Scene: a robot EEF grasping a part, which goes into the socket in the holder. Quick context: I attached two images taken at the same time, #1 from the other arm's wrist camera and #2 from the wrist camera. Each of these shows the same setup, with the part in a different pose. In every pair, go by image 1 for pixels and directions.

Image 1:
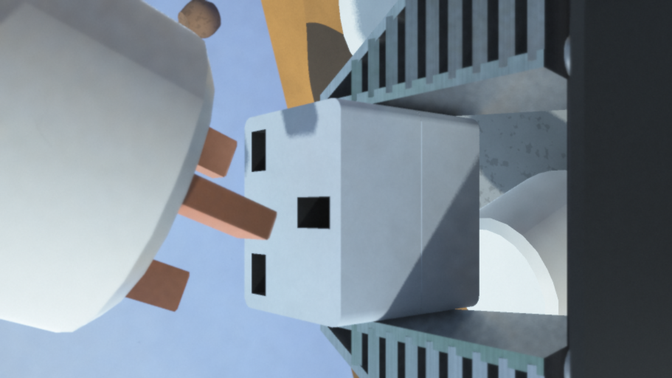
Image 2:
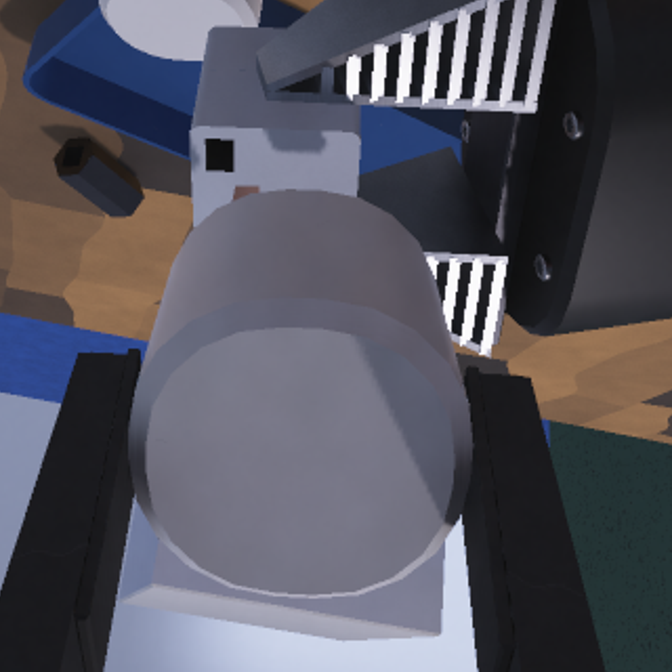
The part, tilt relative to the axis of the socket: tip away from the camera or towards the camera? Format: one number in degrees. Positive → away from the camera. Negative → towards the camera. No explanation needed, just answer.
1
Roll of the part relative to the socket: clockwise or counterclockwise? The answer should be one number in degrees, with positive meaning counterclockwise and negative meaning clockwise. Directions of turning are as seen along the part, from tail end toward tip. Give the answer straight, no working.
0
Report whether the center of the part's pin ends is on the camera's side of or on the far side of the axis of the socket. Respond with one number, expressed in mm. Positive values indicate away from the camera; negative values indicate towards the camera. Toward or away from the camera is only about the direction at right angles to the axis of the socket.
-5.3
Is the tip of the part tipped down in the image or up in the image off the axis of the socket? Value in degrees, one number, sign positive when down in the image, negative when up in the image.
22
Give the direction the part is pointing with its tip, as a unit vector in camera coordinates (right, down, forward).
[0.70, 0.37, 0.61]

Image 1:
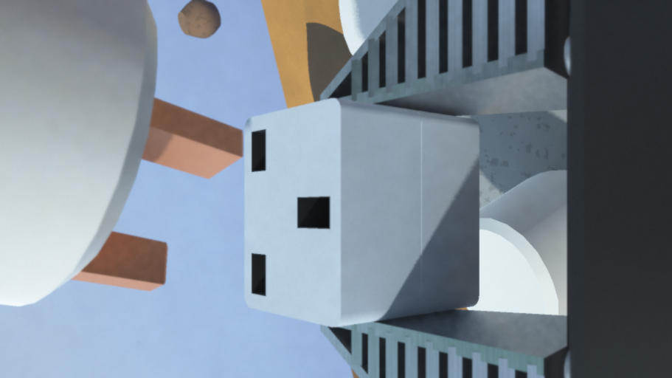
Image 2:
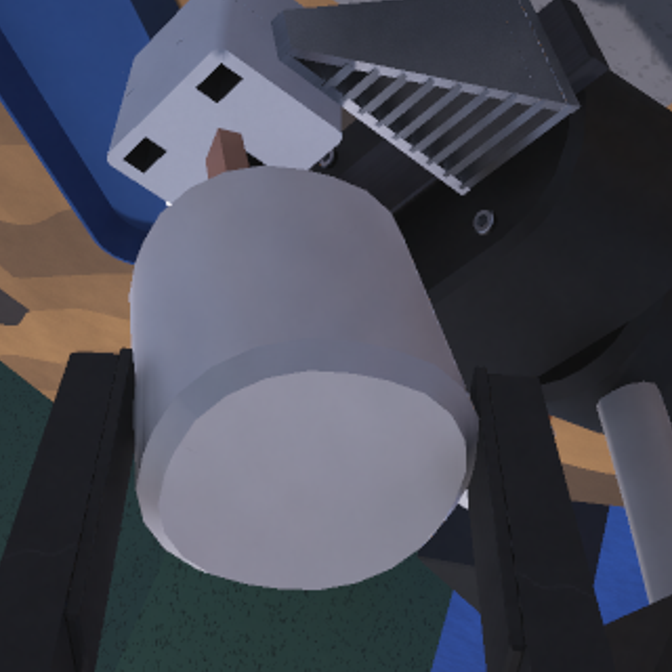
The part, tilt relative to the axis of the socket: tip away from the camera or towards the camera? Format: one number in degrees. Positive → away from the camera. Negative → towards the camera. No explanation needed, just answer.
3
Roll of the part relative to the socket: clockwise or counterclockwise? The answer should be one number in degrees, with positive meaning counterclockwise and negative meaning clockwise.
19
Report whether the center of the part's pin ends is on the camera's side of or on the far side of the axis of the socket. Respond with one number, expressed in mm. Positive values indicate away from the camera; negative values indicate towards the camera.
-4.7
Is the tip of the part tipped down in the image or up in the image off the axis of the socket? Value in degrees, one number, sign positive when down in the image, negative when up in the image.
13
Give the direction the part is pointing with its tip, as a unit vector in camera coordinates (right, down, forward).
[0.71, 0.23, 0.67]

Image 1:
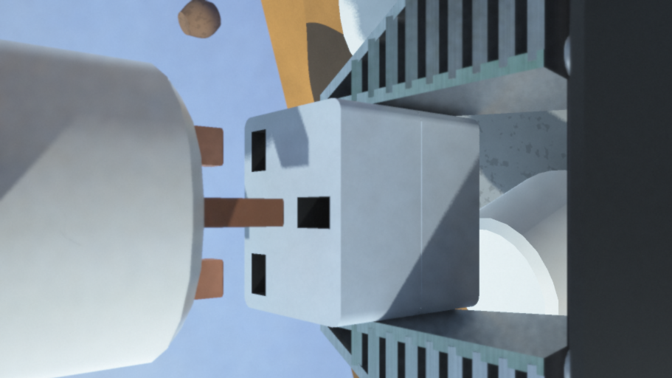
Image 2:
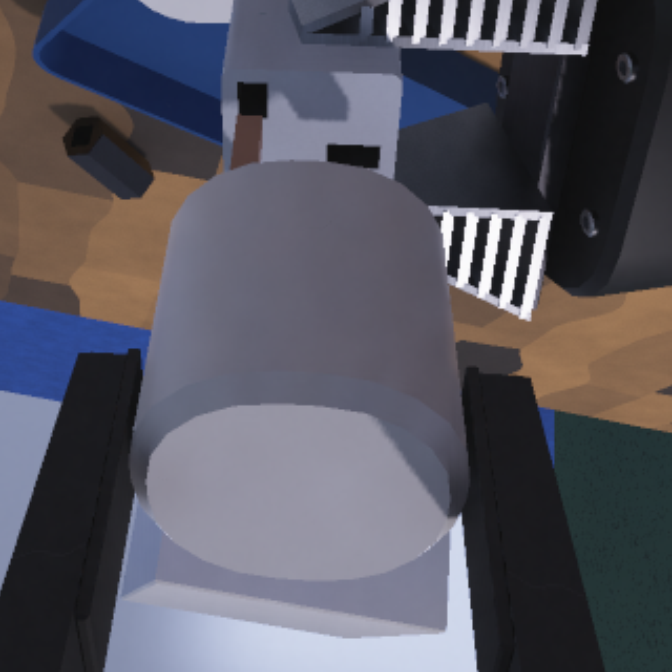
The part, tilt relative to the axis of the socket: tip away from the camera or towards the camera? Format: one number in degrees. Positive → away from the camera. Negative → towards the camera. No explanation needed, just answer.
0
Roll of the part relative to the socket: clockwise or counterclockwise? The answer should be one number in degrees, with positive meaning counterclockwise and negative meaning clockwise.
0
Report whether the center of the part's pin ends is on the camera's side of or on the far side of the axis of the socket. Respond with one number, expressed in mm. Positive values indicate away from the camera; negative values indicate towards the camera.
0.0
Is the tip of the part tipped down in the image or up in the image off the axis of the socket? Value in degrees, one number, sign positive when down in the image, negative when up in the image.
0
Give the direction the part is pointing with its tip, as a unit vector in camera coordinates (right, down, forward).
[0.76, 0.00, 0.65]

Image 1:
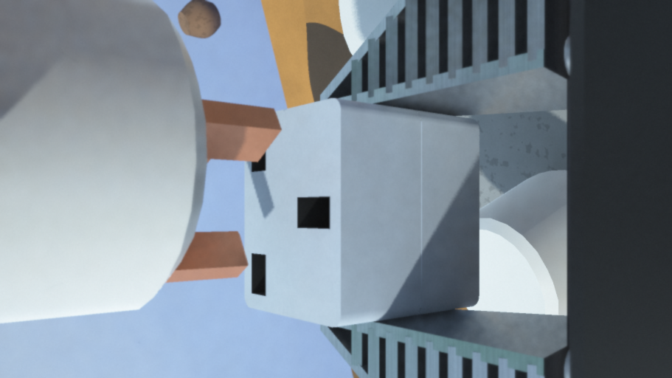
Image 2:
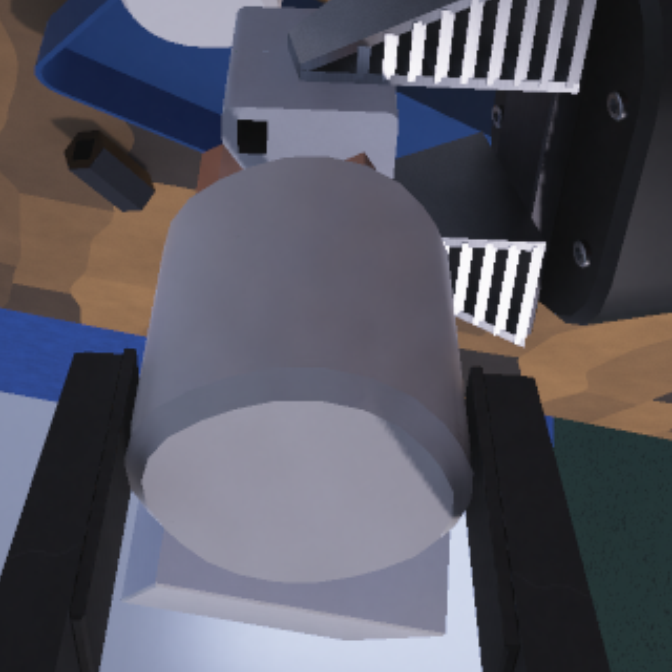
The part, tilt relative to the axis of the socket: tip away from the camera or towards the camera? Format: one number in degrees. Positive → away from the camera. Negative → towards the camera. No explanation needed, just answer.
0
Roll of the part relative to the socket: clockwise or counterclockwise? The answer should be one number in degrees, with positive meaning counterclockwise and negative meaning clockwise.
31
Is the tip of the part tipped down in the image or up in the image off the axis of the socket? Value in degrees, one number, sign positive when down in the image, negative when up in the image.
0
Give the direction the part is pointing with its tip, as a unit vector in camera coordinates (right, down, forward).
[0.76, 0.00, 0.65]

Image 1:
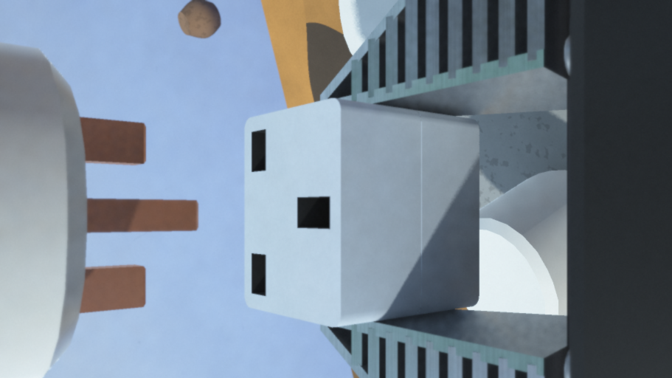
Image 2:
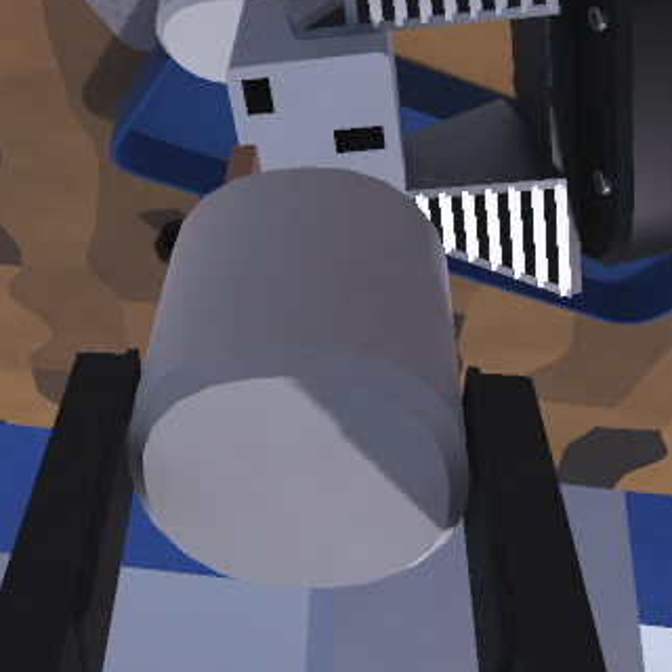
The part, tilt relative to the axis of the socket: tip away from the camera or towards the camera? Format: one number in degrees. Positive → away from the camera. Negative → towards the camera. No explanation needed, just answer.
0
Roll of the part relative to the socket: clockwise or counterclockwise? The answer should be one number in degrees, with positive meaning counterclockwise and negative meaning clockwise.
0
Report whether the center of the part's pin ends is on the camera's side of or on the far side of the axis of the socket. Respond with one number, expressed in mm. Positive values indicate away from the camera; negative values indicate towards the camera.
0.0
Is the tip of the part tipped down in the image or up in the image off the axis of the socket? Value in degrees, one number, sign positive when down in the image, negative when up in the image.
0
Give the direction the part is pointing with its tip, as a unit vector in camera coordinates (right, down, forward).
[0.76, 0.00, 0.64]

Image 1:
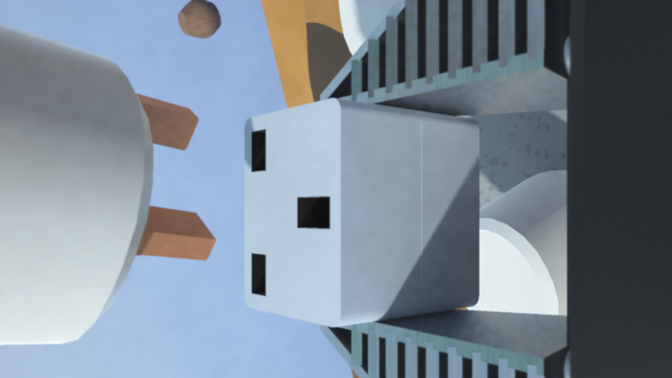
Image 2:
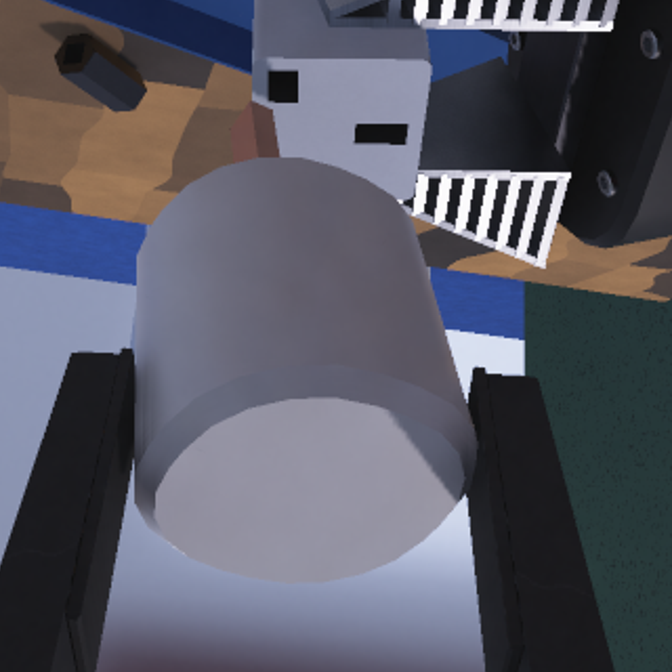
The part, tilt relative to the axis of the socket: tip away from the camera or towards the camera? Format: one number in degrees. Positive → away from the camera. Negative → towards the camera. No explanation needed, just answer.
6
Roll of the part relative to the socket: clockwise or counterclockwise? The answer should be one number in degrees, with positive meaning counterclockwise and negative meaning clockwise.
-31
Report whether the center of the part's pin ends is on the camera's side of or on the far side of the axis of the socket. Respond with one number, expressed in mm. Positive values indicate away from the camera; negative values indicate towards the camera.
12.1
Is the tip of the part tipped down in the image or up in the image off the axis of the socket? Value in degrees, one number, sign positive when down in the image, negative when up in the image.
8
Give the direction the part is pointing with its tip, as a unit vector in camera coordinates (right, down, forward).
[0.69, 0.13, 0.72]
